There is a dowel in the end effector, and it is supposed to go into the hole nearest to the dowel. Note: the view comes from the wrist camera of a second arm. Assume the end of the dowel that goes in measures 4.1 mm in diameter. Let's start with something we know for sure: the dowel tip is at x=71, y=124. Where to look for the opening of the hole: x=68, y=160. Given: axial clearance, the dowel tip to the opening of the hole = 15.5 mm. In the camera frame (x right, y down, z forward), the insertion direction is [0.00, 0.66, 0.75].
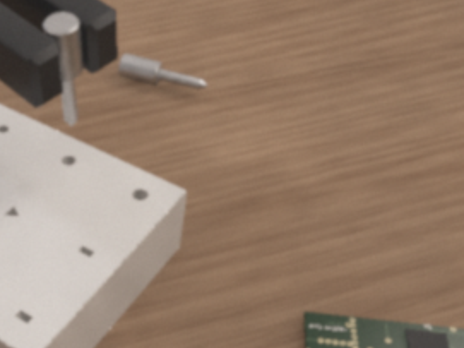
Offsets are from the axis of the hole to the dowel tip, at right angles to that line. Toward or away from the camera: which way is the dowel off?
Toward the camera
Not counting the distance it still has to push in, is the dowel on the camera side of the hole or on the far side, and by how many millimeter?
On the camera side, 2.2 mm.
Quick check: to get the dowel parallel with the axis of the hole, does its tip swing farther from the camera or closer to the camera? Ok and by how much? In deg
4 deg closer
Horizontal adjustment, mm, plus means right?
-1.1 mm
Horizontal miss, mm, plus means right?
1.1 mm
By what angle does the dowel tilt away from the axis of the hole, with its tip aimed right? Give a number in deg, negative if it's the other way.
4
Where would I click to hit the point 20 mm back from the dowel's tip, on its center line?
x=66, y=68
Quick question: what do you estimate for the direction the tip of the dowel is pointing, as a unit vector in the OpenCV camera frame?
[0.06, 0.60, 0.80]
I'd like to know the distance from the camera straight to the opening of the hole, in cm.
23.4 cm
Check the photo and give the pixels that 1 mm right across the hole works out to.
3.3
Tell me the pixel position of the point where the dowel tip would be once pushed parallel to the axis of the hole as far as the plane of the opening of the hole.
x=72, y=165
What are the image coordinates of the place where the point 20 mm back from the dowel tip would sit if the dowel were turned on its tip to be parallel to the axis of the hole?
x=70, y=64
